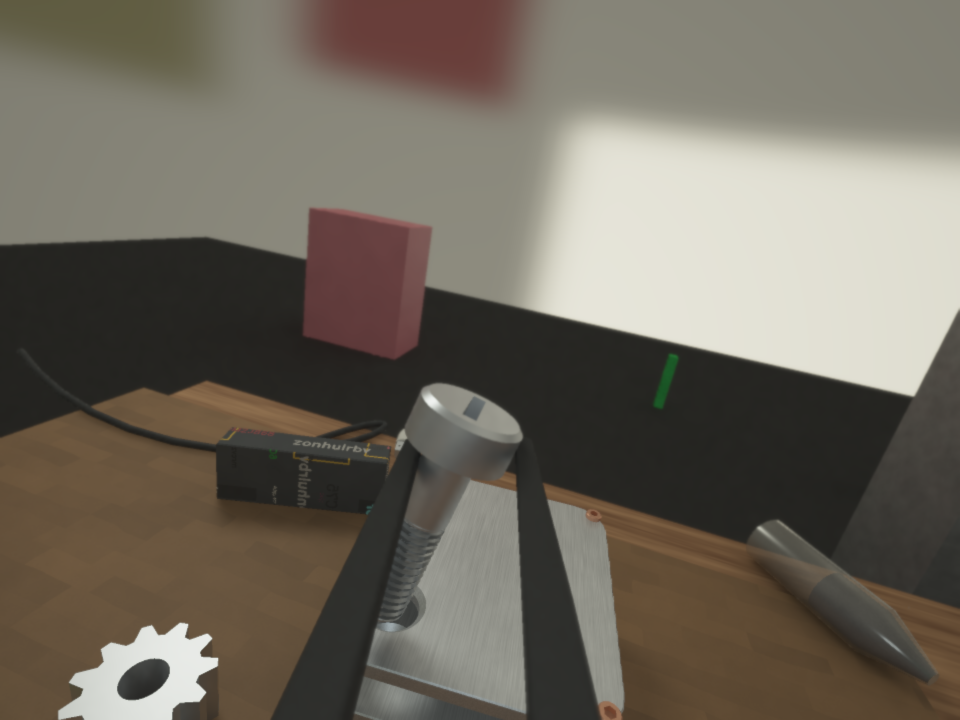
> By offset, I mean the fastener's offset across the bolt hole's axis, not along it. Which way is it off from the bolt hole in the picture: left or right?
Left

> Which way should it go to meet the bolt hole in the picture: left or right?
Right

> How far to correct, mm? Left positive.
-4.2 mm

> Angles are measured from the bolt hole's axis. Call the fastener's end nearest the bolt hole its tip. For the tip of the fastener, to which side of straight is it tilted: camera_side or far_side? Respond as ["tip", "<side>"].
["tip", "camera_side"]

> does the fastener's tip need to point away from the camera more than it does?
yes

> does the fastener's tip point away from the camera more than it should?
no

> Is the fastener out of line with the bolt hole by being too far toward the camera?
Yes

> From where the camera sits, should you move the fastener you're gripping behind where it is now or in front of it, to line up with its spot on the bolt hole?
Behind

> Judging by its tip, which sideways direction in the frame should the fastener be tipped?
Right

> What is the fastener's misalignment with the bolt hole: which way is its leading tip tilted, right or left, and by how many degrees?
Left, 16.2 degrees
